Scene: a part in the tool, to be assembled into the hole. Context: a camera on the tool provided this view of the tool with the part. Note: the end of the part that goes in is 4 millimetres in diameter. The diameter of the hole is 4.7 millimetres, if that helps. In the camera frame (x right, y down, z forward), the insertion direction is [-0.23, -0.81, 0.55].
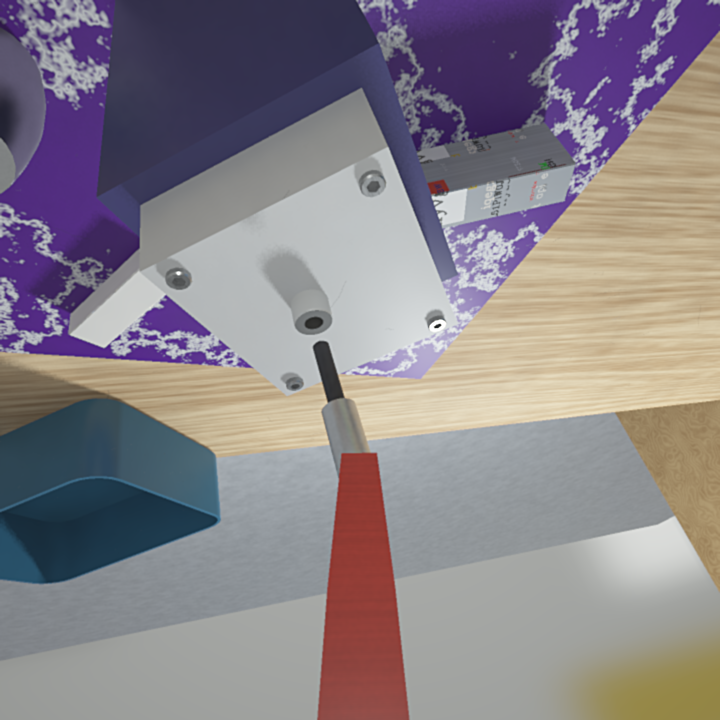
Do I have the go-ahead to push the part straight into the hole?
No. Tilt the part's rear end 2 degrees left, pivoting on its tip. Then push it straight in.
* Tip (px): [320, 344]
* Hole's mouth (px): [313, 322]
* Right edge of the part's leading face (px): [326, 342]
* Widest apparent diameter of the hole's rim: 20 px
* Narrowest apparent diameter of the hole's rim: 12 px
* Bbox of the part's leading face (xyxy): [314, 340, 326, 348]
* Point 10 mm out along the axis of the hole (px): [321, 355]
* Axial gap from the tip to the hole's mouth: 6.6 mm
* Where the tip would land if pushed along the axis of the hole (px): [315, 322]
